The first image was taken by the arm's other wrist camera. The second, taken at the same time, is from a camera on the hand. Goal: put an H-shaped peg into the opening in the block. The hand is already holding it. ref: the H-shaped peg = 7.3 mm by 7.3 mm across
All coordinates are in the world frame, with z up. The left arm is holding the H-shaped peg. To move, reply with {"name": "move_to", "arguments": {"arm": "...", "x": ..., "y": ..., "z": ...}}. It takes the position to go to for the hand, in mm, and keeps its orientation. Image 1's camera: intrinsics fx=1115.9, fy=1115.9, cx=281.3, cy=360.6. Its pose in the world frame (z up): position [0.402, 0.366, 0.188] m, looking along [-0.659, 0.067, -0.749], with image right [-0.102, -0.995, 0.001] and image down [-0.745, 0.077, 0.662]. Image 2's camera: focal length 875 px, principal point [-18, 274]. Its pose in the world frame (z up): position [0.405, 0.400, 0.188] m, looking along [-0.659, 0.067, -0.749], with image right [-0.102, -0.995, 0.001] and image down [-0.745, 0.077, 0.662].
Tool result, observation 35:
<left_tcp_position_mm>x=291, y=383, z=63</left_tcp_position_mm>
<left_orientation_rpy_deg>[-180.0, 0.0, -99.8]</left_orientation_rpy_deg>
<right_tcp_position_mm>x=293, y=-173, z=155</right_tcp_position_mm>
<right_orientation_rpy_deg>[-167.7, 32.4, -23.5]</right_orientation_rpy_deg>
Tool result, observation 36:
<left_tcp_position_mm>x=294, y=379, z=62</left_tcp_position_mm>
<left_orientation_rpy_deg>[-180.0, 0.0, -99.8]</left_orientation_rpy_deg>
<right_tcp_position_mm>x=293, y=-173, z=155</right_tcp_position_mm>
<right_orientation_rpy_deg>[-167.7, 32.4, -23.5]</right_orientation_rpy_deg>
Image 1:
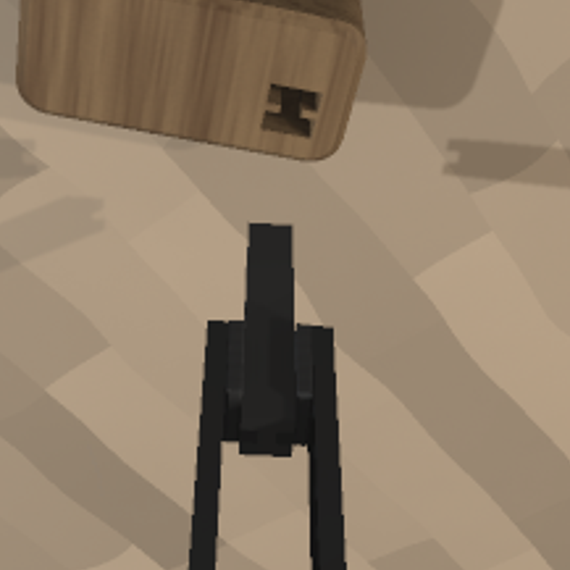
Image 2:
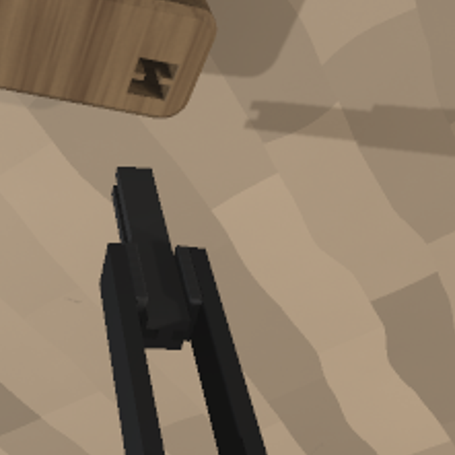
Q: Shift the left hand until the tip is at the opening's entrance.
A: {"name": "move_to", "arguments": {"arm": "left", "x": 312, "y": 374, "z": 52}}
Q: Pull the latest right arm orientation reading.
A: [-167.7, 32.4, -23.5]
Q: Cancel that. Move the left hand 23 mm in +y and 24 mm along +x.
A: {"name": "move_to", "arguments": {"arm": "left", "x": 318, "y": 402, "z": 62}}
